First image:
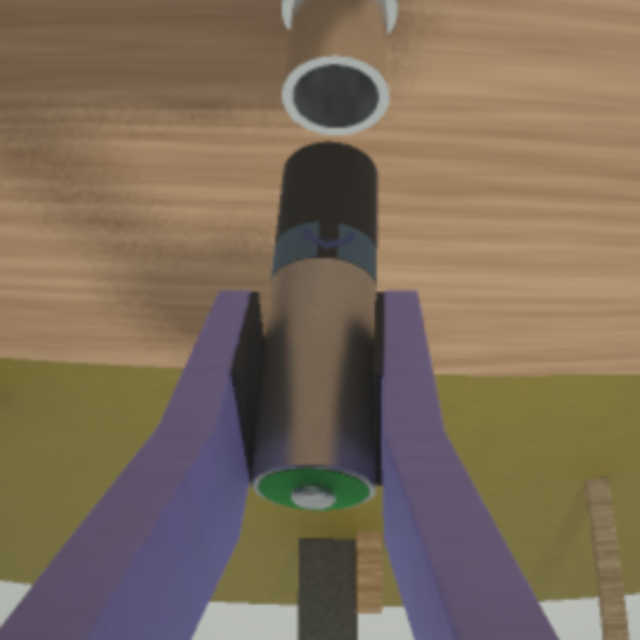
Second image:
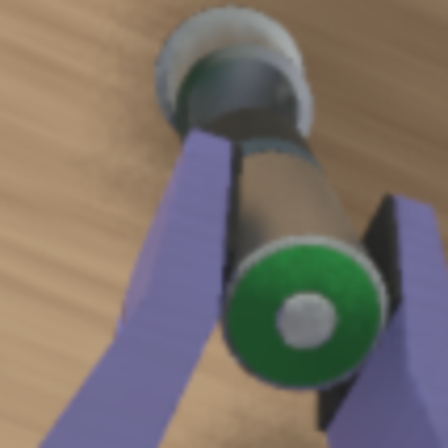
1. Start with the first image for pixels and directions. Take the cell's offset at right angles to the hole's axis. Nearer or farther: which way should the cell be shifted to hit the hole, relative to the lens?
Farther
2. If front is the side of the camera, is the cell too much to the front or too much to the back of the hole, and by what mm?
Too much to the front, 2.7 mm.
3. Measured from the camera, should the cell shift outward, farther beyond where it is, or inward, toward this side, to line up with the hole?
Outward
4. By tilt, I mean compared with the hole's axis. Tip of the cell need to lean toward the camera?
Yes
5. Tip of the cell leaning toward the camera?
No
